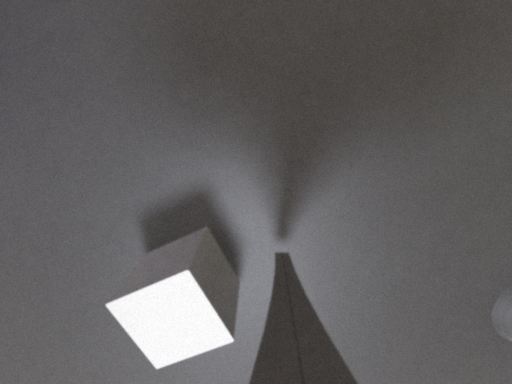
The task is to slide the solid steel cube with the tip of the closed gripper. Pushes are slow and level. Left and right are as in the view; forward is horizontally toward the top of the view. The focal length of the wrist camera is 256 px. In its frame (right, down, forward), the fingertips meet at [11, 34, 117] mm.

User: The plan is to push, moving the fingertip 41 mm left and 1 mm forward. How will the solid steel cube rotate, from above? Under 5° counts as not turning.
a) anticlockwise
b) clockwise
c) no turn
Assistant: a

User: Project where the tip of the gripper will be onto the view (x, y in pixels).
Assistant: [191, 264]

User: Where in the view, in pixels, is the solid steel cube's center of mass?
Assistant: [184, 291]
